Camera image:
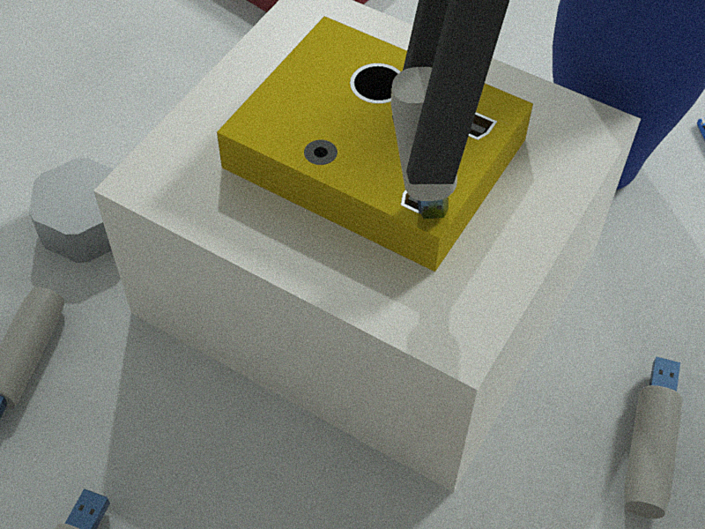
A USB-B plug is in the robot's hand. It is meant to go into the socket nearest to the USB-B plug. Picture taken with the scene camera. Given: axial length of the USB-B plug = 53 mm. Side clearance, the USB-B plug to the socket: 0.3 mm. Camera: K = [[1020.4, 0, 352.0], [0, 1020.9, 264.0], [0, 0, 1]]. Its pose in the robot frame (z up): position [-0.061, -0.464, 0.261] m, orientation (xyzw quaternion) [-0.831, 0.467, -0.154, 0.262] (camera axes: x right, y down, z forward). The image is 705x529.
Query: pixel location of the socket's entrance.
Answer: (420, 198)

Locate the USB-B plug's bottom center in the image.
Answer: (433, 207)

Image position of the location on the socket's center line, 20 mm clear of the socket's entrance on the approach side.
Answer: (425, 149)

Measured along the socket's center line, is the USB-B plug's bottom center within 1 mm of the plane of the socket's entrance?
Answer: yes

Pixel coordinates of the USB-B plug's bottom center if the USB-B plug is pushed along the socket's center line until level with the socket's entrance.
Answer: (433, 209)

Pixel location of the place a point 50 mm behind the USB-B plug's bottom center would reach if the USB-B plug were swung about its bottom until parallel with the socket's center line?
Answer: (450, 71)

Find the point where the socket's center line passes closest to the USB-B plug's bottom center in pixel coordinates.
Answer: (420, 196)

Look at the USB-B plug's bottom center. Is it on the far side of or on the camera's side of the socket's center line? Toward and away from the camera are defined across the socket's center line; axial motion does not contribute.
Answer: camera's side

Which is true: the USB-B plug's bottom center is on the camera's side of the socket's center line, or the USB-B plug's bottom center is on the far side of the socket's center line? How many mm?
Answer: camera's side, 3.2 mm

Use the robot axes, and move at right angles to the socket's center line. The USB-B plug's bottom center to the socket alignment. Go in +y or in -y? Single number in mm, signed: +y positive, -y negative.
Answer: 4.7

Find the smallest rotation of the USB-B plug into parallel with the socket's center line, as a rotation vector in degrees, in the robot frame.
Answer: [4, 10, 0]

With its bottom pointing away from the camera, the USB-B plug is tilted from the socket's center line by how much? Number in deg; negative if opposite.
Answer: 8

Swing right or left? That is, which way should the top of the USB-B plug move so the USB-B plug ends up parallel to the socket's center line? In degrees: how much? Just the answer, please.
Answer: right, 7 degrees

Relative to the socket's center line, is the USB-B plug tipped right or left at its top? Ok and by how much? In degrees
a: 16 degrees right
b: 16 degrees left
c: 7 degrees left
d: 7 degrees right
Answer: c

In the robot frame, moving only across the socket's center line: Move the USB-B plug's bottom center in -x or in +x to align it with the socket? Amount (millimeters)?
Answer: +x, 1.4 mm

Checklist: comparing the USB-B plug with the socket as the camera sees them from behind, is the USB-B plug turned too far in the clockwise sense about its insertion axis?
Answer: No

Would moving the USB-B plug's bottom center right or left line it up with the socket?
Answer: left

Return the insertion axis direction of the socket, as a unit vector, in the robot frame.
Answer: [0.00, 0.00, -1.00]

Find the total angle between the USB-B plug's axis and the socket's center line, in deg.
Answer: 11 degrees
